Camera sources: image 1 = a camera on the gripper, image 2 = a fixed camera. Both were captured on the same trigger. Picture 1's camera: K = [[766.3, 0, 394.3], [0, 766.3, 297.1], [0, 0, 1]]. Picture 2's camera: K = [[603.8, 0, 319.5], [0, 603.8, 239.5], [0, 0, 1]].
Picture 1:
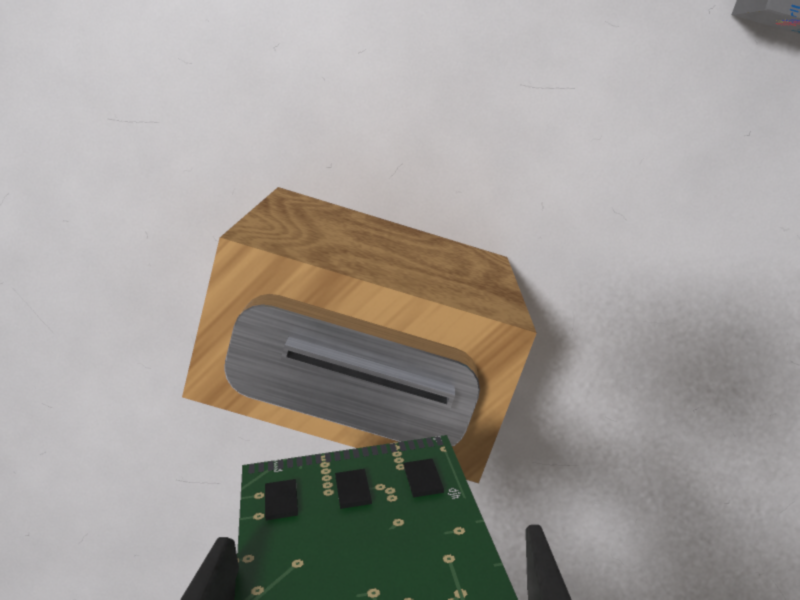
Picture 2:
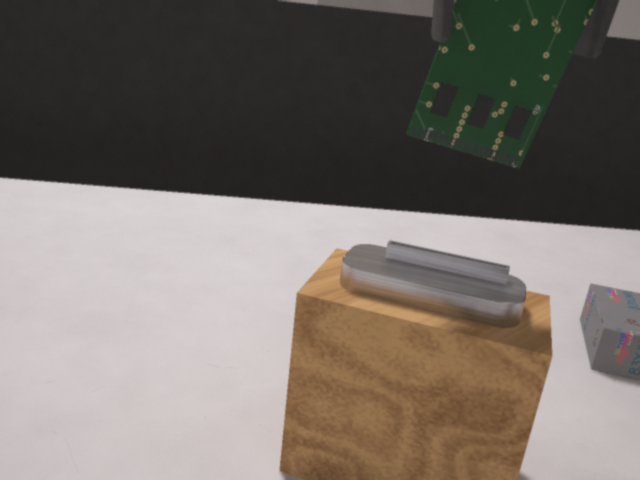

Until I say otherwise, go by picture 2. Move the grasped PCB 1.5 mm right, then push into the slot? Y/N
No. Swing the grasped PCB's back end 11.6 degrees left, pivoting on its leading end. Roll it 21.2 degrees clockwise, as seen from its back end. Then make that move, and slide it straight in.
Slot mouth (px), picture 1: (368, 377)
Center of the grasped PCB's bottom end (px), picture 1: (346, 452)
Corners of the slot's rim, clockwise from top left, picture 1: (288, 350), (449, 397), (447, 404), (286, 357)
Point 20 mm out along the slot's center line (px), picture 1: (361, 410)
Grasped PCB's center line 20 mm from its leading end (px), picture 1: (356, 507)
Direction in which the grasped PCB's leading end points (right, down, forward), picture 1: [-0.15, -0.34, 0.93]
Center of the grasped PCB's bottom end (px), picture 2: (463, 151)
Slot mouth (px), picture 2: (447, 254)
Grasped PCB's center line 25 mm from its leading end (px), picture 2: (491, 84)
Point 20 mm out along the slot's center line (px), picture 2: (457, 205)
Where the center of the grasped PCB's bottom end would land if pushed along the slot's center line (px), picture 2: (443, 253)
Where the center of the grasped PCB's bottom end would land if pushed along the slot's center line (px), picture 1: (362, 376)

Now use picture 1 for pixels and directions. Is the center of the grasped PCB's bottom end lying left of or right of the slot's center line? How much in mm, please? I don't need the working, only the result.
1.5 mm left

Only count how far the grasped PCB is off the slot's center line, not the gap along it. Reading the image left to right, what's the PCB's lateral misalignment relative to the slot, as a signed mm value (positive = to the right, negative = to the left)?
-1.5 mm
